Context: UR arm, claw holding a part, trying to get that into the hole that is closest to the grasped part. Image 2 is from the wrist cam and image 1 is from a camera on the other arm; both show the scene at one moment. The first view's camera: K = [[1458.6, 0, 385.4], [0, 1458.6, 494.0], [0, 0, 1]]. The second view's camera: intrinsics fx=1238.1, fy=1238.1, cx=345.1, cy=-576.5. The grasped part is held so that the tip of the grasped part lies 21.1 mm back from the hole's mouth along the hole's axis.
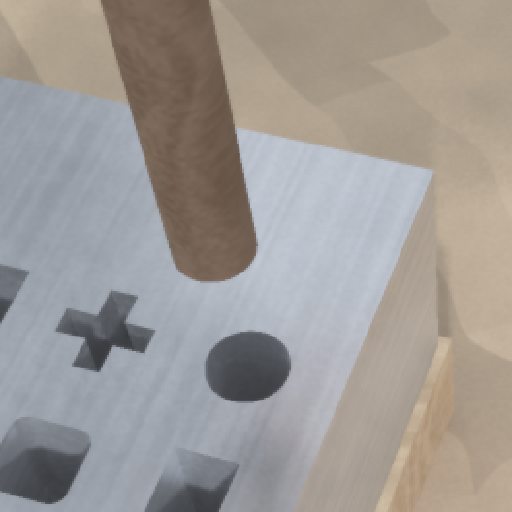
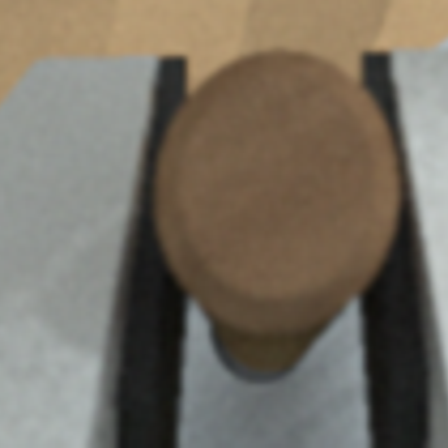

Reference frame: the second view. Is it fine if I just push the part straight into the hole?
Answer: Not yet. Move the part 0.08 cm left. Then slide it straight in.
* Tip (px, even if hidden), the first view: [215, 254]
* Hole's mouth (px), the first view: [247, 366]
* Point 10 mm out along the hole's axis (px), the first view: [236, 314]
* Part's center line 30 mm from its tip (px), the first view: [163, 33]
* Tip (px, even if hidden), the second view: [269, 303]
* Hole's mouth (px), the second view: [262, 316]
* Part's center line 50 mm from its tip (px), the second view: [273, 240]
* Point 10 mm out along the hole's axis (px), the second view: [261, 310]
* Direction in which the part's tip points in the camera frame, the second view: [-0.05, 0.62, 0.78]
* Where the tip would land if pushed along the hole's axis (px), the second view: [270, 317]
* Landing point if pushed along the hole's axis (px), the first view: [242, 369]
